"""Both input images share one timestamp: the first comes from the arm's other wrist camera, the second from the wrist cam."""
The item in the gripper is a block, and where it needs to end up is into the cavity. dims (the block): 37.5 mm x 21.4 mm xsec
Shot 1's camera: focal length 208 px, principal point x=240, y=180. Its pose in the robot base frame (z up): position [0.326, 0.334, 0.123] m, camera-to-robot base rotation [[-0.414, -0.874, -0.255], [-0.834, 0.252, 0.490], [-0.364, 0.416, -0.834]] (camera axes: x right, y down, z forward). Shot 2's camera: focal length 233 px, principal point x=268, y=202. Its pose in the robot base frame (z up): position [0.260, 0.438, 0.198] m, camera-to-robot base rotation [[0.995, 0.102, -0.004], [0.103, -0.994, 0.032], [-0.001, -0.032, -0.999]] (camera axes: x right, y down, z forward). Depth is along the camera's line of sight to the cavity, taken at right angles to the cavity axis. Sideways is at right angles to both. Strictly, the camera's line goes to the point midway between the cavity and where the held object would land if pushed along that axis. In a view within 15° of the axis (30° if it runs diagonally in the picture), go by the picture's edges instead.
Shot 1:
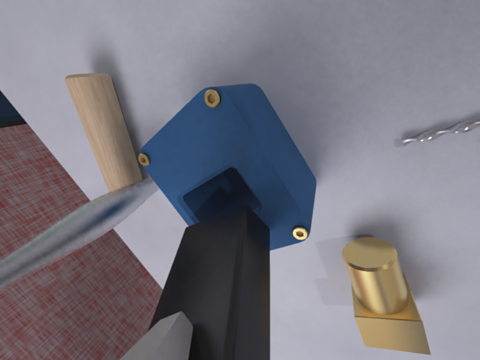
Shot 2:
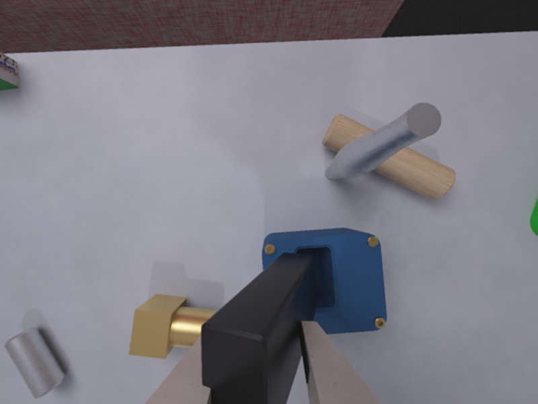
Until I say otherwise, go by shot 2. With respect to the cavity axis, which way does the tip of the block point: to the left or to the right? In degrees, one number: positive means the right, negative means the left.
20

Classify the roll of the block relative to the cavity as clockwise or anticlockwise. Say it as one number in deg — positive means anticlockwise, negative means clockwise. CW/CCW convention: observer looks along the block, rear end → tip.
-5
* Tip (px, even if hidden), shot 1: x=226, y=228
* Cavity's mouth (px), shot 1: x=216, y=203
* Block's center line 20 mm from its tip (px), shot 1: x=218, y=268
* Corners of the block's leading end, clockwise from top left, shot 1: x=186, y=227, x=245, y=203, x=269, y=229, x=211, y=247
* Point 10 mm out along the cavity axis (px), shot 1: x=206, y=214
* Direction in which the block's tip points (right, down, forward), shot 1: [0.11, -0.65, 0.75]
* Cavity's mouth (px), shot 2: x=316, y=278
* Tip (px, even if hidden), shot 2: x=298, y=283
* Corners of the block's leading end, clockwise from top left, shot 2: x=283, y=253, x=314, y=256, x=314, y=314, x=283, y=308
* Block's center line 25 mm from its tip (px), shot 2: x=287, y=301
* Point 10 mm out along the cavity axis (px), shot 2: x=319, y=283
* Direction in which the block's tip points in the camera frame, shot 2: [0.34, -0.05, 0.94]
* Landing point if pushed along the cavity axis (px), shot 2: x=297, y=280
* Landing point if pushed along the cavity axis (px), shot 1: x=230, y=222
